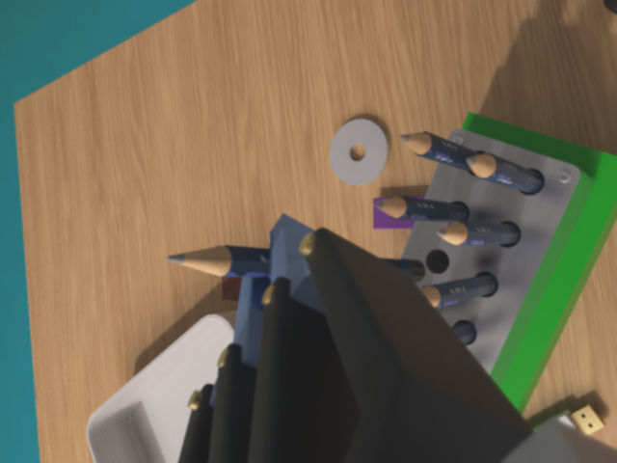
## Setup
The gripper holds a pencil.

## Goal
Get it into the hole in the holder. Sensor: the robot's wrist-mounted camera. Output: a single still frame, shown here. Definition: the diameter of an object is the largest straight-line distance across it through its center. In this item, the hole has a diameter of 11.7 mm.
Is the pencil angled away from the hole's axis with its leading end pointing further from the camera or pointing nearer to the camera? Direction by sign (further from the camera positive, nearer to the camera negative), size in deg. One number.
-5
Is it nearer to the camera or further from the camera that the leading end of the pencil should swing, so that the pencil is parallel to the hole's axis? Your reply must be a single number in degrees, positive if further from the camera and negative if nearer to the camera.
5
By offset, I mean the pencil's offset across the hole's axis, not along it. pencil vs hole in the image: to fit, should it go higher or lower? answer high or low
high
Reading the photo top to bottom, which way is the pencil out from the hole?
Toward the bottom
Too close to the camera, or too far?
Too close.
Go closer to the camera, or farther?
Farther.
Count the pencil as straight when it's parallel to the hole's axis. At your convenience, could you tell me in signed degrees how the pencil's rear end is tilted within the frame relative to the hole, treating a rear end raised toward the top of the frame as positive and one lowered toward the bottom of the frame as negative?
+5°
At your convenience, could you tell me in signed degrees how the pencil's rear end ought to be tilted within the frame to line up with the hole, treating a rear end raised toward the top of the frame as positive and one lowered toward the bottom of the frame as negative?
-5°
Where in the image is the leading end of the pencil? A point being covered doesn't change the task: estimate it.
(416,271)
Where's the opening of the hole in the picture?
(437,261)
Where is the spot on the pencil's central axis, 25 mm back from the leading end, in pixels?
(382,269)
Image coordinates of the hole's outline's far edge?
(425,262)
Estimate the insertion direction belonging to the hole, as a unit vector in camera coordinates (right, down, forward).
[0.57, 0.01, 0.82]
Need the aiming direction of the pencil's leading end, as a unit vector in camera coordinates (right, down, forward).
[0.64, 0.08, 0.76]
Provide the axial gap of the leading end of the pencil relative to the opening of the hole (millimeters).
42.1
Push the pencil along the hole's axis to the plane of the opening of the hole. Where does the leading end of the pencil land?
(454,266)
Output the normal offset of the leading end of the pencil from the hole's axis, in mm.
8.2
